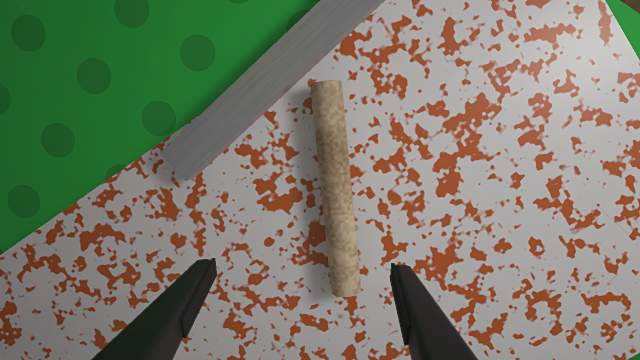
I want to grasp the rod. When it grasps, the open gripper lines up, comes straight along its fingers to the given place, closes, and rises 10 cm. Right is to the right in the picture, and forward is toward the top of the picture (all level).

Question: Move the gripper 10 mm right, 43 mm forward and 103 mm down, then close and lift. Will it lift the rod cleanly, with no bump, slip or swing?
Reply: No.
